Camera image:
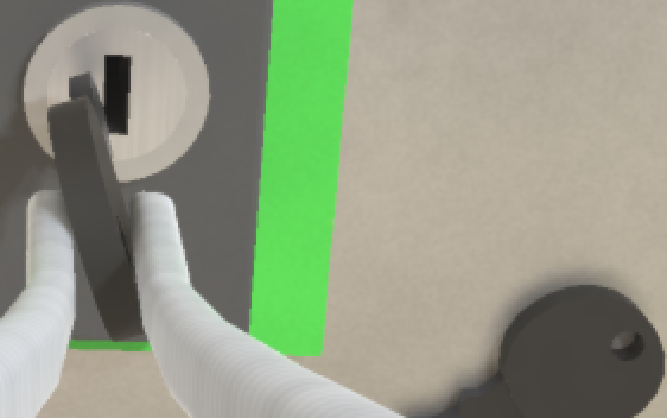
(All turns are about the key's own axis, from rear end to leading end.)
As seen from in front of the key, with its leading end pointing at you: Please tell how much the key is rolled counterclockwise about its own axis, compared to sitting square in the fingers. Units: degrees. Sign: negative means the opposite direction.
-18.5

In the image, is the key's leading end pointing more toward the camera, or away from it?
away
